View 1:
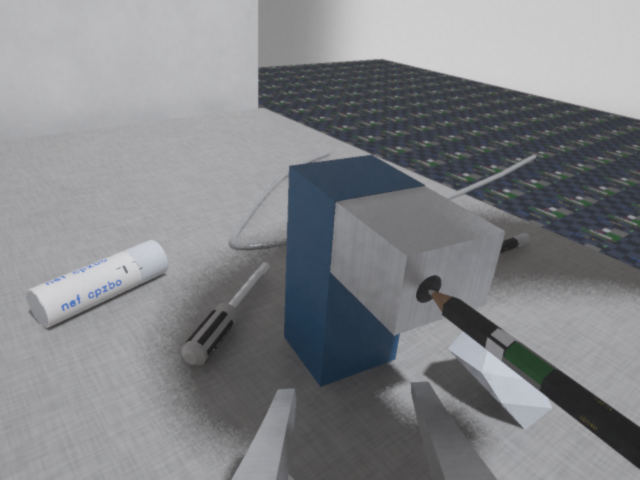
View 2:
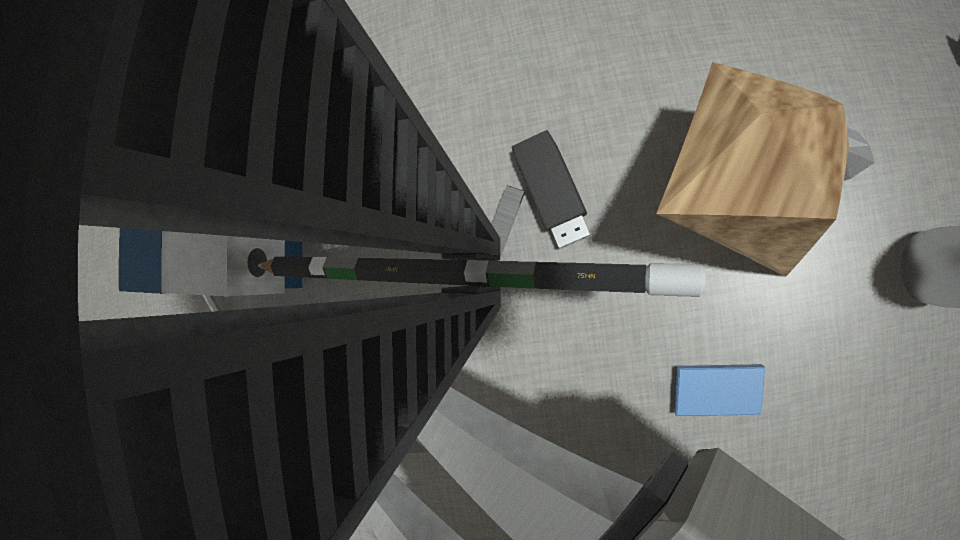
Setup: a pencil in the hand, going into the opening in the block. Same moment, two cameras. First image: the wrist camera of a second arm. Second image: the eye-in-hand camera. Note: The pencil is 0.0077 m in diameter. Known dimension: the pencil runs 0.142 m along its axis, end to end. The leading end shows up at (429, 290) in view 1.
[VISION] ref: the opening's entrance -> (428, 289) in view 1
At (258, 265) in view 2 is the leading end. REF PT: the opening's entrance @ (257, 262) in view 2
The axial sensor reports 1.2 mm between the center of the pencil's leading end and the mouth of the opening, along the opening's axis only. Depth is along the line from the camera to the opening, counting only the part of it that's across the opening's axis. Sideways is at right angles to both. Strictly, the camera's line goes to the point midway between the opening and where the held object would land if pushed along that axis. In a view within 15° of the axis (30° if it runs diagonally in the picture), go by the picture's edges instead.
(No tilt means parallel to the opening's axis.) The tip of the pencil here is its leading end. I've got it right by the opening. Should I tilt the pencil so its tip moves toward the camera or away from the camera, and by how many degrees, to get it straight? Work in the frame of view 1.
Tip toward the camera, 4°
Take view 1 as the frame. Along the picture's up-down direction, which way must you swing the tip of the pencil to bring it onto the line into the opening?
Upward
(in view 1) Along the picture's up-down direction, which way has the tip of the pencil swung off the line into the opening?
Downward
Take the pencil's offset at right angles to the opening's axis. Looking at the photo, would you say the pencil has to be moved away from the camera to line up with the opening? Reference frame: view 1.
Yes
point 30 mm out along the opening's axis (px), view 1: (498, 345)
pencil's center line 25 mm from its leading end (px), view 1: (485, 332)
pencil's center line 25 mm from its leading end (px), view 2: (307, 267)
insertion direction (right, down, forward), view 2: [-0.95, 0.00, 0.31]
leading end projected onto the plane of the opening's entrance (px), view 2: (256, 265)
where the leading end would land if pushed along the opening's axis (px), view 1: (426, 288)
